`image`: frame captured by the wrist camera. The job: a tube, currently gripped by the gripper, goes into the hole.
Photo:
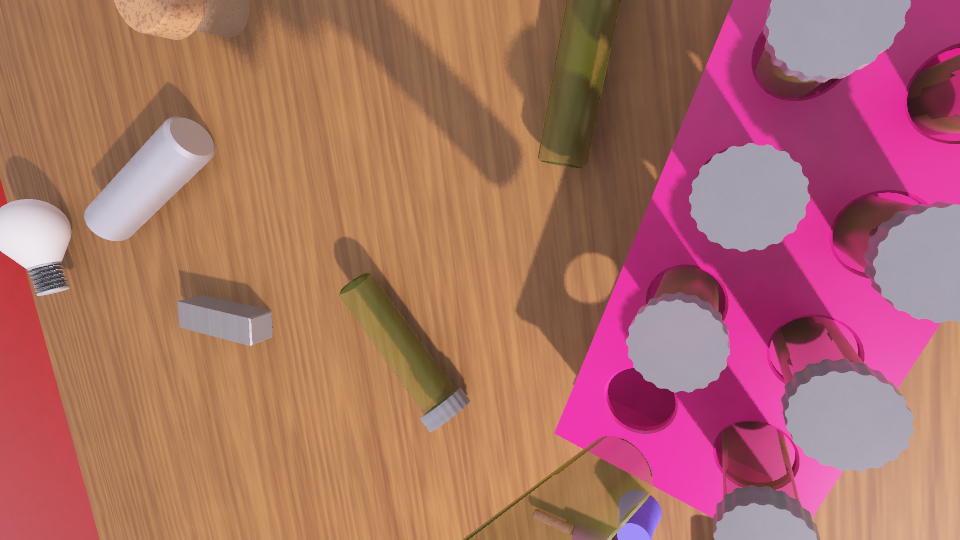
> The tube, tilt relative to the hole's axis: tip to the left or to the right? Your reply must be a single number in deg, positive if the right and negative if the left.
15.9
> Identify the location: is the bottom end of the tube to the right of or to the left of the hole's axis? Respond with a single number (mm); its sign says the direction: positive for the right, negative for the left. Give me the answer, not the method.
0.4
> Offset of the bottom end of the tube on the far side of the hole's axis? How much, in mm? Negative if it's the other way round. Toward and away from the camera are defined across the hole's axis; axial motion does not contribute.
0.0
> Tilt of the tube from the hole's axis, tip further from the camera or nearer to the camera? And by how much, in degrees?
Further, 0.7 degrees
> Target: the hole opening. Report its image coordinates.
(639,400)
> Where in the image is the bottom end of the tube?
(619,469)
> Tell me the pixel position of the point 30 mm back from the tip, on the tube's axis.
(554,528)
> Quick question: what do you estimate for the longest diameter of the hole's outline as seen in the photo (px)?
72 px
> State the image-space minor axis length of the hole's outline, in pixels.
60 px
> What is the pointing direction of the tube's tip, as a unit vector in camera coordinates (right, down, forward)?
[0.64, -0.10, 0.77]
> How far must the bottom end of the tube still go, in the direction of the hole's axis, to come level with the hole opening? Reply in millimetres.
39.8 mm
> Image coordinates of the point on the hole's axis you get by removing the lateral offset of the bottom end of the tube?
(618,468)
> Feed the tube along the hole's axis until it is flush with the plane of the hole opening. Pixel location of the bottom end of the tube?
(641,401)
